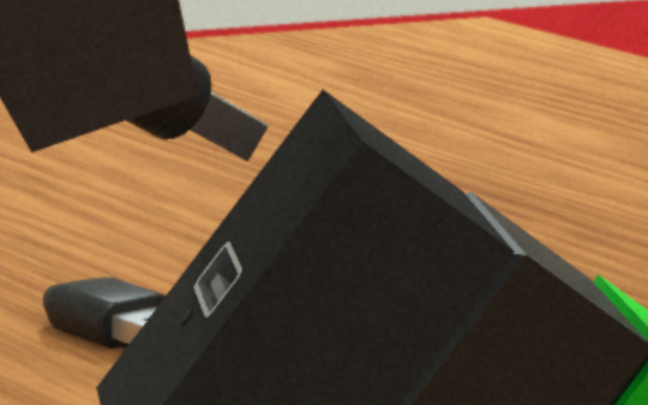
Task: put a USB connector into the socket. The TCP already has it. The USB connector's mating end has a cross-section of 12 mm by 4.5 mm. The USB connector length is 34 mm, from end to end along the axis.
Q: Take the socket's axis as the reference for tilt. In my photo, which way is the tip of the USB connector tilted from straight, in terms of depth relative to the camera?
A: Away from the camera
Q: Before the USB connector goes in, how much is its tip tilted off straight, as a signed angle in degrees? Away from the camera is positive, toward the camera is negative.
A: +35°
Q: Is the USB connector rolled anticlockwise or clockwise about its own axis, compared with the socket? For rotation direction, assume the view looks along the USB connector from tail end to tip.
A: Anticlockwise
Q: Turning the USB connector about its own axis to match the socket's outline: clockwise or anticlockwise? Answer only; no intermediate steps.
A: Clockwise
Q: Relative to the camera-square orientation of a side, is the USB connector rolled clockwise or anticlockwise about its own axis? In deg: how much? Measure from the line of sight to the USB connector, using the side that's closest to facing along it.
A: 1° clockwise
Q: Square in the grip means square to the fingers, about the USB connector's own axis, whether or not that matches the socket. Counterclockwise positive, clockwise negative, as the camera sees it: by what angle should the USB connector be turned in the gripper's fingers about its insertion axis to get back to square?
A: -8°
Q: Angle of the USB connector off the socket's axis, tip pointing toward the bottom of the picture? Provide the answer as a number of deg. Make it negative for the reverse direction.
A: -5
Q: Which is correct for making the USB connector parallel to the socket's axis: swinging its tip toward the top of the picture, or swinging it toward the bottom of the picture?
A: Down
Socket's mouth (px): (217, 278)
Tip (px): (223, 123)
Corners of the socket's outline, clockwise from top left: (225, 245), (239, 274), (209, 313), (197, 282)
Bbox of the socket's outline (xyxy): [197, 245, 239, 313]
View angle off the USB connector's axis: 44°
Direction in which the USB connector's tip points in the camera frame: [0.47, 0.29, 0.84]
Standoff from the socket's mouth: 9.4 mm
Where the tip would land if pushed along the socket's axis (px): (294, 173)
